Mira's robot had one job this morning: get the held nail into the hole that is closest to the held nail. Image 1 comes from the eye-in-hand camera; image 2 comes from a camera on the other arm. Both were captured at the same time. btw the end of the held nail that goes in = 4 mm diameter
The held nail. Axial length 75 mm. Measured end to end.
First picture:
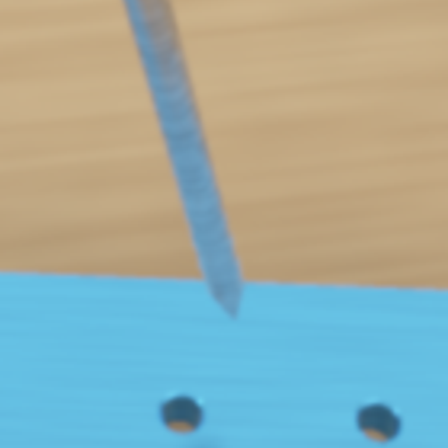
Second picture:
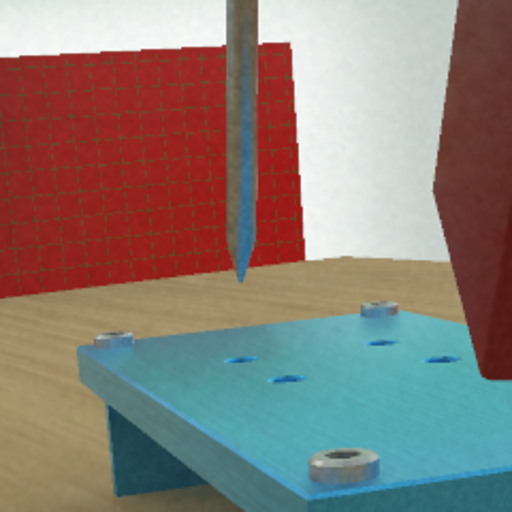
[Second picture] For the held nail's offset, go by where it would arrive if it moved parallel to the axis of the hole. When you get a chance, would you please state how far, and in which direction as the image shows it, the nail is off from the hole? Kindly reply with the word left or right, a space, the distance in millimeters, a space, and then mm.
left 5.2 mm
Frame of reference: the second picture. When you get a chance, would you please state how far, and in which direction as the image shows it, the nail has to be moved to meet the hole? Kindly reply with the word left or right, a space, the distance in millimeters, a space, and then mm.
right 5.2 mm
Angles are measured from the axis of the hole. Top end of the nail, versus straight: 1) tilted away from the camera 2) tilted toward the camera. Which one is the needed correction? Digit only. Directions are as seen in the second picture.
1
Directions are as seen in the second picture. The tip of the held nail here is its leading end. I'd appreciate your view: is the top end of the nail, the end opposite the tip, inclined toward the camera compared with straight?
Yes
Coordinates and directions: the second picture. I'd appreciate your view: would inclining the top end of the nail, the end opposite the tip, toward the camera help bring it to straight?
No
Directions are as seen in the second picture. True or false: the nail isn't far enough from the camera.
False
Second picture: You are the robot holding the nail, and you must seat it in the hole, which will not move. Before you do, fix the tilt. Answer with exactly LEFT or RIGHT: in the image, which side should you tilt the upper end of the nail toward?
LEFT
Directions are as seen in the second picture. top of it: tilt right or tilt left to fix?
left
